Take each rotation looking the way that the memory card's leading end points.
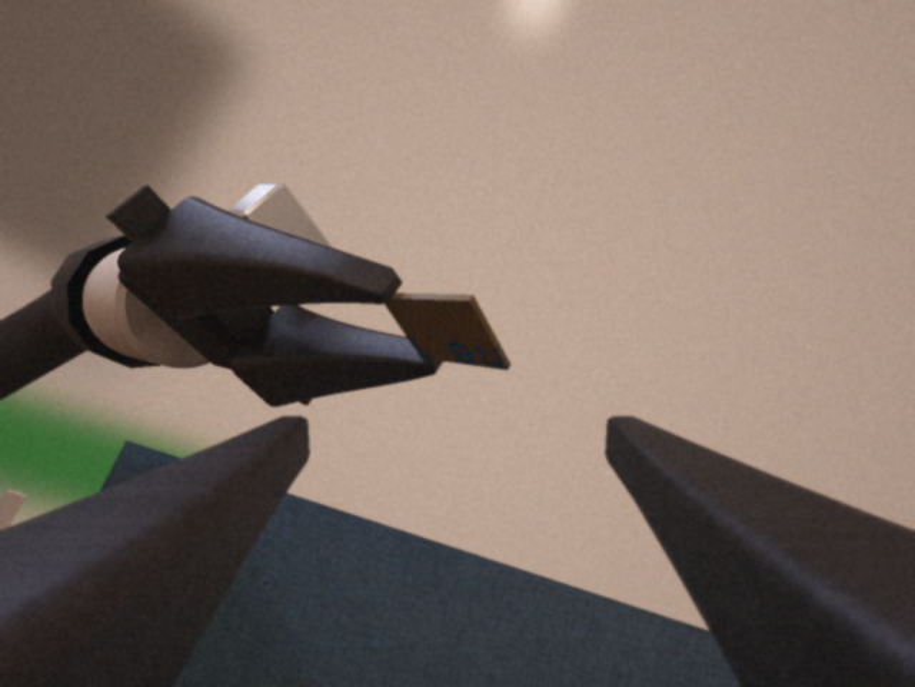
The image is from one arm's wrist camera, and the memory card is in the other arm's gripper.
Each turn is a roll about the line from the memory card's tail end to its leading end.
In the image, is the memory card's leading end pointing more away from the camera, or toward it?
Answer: Toward
